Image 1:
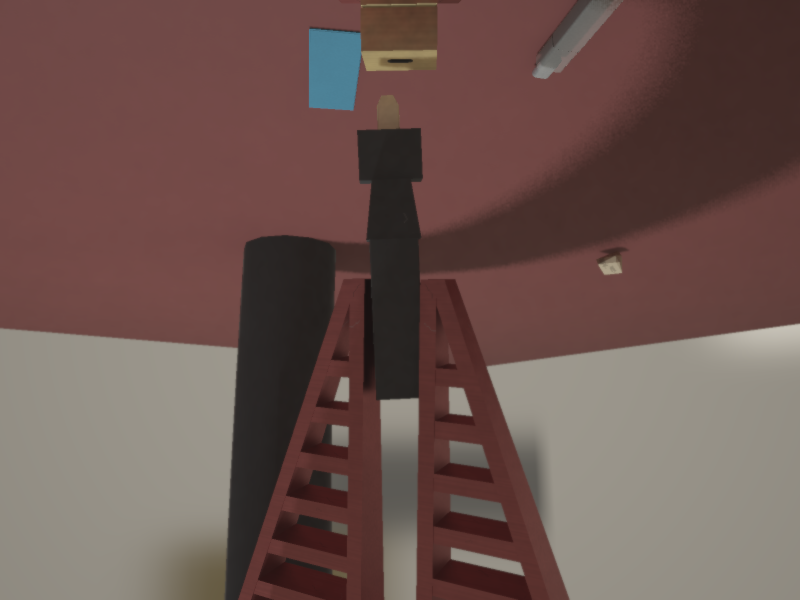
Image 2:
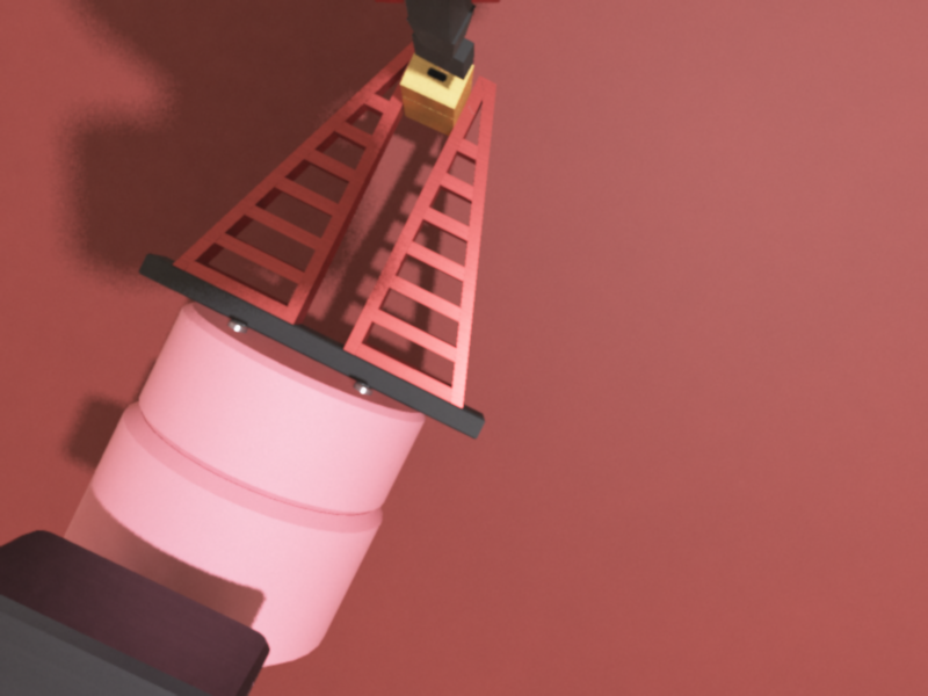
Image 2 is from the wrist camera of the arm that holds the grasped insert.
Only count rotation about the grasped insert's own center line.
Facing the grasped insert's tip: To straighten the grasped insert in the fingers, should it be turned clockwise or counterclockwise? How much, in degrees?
Clockwise, 29.2 deg
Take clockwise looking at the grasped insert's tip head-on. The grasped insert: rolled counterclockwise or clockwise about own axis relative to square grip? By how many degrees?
Counterclockwise, 29.2 deg
